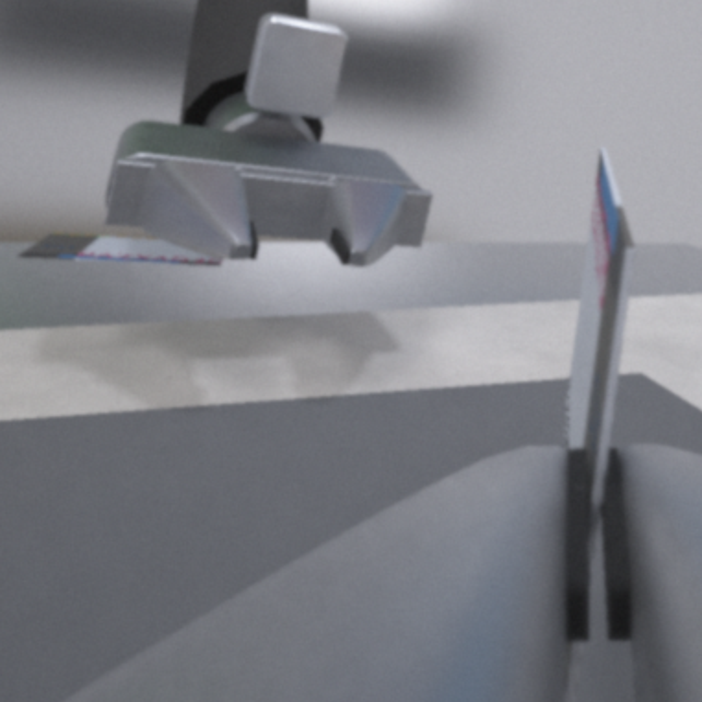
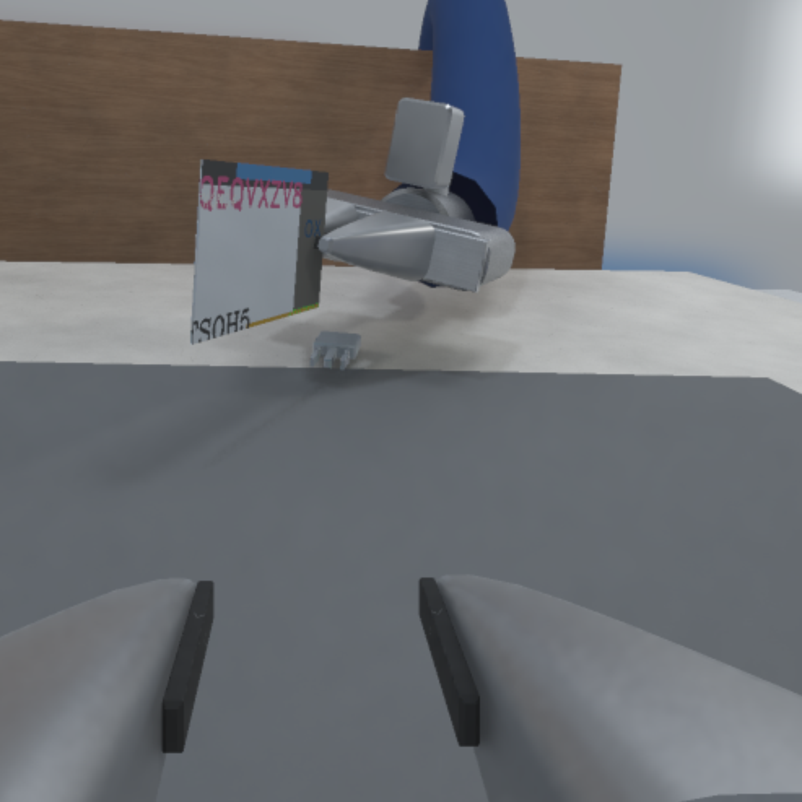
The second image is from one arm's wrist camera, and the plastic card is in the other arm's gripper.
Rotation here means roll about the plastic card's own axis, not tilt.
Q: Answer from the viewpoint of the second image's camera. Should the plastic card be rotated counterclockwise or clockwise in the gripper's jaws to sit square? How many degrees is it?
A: clockwise, 8°

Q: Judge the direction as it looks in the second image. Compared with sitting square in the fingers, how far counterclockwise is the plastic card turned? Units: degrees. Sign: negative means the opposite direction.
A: +8

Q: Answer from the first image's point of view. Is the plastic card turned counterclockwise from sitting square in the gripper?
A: no

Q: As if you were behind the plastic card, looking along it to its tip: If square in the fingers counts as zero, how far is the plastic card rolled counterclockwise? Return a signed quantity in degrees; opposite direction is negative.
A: -8
